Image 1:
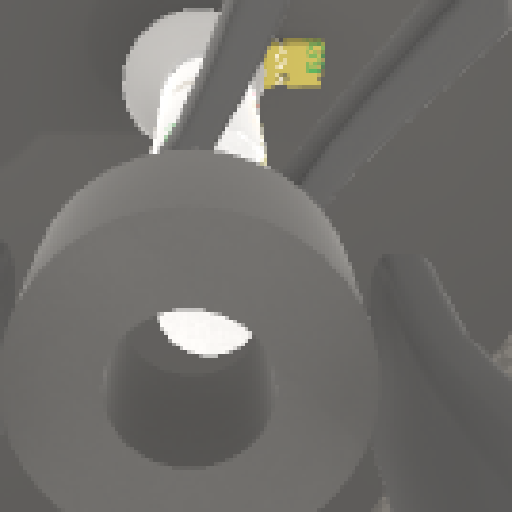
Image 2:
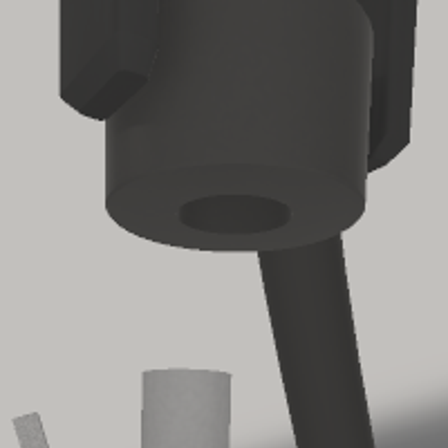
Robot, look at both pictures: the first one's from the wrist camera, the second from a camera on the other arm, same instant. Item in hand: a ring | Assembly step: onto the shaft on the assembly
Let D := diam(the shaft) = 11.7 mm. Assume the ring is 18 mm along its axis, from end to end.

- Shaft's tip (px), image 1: (209, 307)
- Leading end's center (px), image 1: (191, 307)
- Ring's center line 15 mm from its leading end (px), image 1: (189, 375)
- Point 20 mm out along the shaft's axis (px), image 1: (209, 386)
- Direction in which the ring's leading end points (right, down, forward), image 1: [0.00, -0.35, 0.94]
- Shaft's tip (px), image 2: (186, 374)
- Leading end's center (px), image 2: (234, 216)
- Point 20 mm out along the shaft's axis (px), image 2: (189, 213)
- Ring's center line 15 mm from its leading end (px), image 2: (237, 82)
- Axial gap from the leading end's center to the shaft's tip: 18 mm
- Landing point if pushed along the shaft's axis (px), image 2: (230, 370)
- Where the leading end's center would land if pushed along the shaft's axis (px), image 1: (193, 245)

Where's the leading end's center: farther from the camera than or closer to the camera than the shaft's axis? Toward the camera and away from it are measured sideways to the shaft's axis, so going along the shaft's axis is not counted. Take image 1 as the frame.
Closer

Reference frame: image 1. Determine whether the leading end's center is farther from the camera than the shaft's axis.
No

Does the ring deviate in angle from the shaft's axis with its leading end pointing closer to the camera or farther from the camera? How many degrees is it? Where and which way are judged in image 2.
0°

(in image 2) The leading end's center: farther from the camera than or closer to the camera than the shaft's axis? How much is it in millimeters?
Closer, 5 mm
